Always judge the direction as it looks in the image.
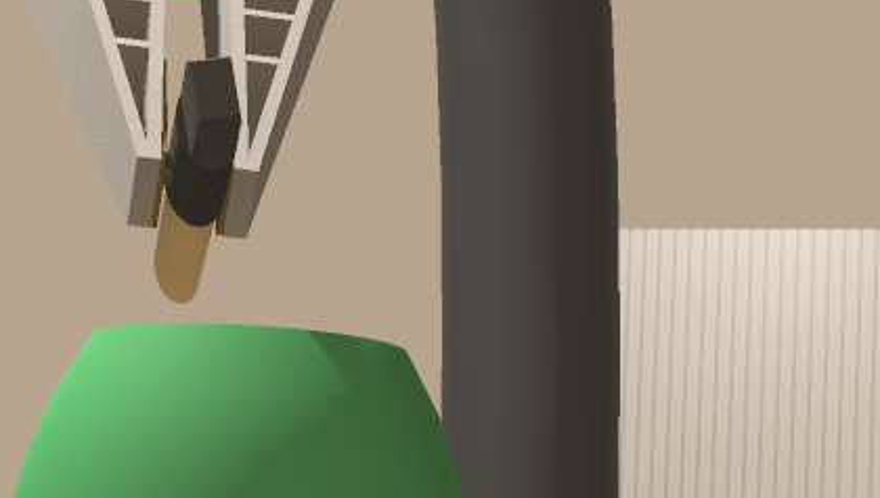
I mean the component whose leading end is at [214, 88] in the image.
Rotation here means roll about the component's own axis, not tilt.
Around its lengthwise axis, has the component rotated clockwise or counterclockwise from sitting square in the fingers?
counterclockwise
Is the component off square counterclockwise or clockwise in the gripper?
counterclockwise
